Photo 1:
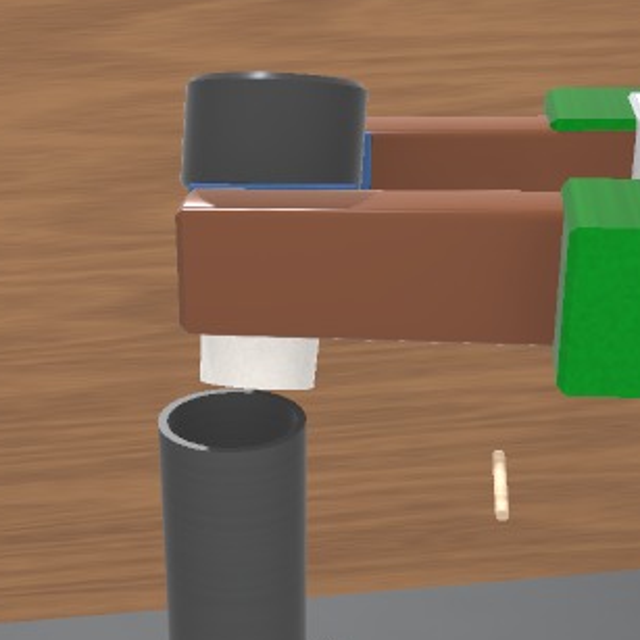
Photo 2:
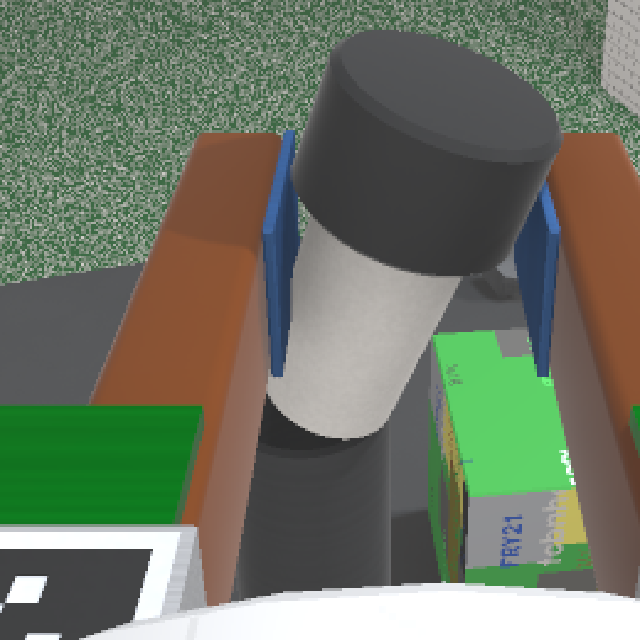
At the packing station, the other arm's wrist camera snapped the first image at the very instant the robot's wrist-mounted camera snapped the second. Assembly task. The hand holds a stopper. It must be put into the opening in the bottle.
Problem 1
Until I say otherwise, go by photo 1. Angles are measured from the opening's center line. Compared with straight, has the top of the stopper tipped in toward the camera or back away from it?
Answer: It has tipped 18 degrees back away from the camera.

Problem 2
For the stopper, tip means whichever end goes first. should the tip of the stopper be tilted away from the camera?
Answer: yes

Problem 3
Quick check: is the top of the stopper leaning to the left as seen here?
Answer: No.

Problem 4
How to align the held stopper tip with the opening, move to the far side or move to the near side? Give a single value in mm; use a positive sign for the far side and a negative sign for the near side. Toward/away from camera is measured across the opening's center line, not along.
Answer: -2.8

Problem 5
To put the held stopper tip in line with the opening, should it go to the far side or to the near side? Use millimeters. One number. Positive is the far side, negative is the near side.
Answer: -2.8

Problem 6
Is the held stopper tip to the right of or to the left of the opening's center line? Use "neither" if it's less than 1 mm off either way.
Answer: Right
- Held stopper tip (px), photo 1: [256, 383]
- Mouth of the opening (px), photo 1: [231, 418]
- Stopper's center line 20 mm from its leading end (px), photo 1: [265, 255]
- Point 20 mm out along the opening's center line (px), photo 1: [228, 299]
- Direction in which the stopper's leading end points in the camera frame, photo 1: [-0.05, 0.99, 0.13]
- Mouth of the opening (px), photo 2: [306, 396]
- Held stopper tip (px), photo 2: [328, 386]
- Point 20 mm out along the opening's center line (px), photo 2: [300, 273]
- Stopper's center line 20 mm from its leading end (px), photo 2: [376, 268]
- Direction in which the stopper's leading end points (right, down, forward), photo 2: [-0.32, 0.84, 0.44]
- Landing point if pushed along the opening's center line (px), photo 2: [329, 414]
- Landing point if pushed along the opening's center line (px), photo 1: [257, 410]

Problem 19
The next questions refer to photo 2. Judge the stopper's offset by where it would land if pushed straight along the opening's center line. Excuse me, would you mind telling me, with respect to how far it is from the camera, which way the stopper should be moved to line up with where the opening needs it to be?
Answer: Farther from the camera

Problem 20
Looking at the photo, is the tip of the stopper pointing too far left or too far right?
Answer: It's pointing too far left.

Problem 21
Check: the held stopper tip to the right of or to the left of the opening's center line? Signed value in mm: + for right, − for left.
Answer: 3.0

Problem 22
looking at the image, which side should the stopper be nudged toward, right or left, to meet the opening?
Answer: left
